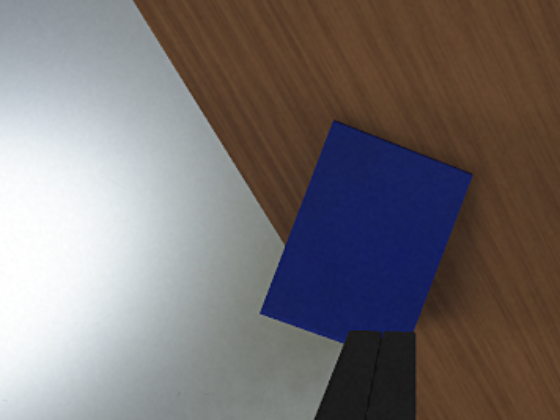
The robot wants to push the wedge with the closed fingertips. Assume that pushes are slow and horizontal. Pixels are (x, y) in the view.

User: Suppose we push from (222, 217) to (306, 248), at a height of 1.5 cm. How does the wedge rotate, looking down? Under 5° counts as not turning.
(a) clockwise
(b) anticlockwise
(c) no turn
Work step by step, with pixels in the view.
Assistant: In the view, it goes mostly right.
The center of mass is at (360, 260). Projected to the push's height, it's at (358, 266).
The push's line passes through the center of mass.
Pushing right, through the center of mass, slides it with almost no turn.
Answer: c
